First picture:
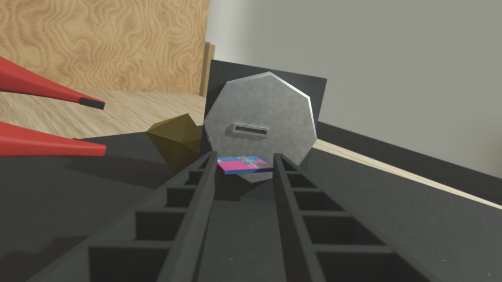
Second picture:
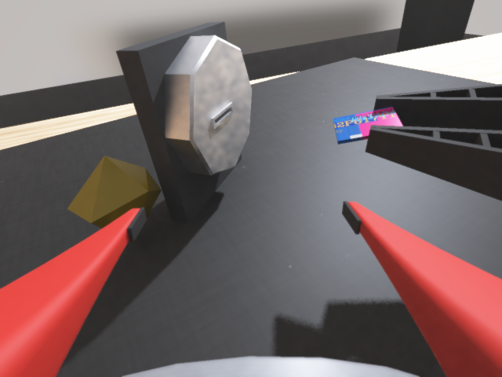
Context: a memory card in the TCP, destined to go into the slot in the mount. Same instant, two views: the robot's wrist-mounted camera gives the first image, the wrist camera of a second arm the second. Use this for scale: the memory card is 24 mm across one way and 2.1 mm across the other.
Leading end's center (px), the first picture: (234, 158)
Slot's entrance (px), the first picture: (251, 130)
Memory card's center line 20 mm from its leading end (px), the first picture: (243, 165)
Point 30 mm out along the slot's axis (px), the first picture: (251, 140)
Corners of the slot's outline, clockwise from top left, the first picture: (235, 125), (267, 130), (266, 134), (235, 130)
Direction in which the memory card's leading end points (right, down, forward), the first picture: [-0.29, -0.12, 0.95]
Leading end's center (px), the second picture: (335, 130)
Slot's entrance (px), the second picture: (224, 115)
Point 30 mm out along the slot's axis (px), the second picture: (265, 118)
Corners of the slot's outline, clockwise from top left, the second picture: (214, 120), (231, 105), (232, 110), (215, 125)
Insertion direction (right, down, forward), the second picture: [-0.92, -0.16, 0.36]
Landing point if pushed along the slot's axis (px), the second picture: (216, 120)
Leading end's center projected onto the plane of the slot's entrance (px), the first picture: (237, 127)

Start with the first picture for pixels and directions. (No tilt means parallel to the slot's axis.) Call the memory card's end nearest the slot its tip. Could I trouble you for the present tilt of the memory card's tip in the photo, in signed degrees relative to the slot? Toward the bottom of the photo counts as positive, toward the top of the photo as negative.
+8°

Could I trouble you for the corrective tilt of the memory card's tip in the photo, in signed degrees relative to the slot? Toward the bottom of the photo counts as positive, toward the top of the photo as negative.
-8°

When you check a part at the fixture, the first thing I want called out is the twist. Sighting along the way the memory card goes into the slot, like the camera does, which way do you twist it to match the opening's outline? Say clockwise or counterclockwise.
clockwise

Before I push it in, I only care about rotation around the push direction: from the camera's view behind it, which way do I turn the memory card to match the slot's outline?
Clockwise

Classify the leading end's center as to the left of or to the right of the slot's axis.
Left

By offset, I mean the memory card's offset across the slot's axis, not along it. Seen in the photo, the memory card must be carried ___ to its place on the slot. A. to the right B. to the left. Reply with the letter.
A

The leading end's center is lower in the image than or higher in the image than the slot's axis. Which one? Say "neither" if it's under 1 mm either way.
Higher

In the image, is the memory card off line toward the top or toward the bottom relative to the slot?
Toward the top
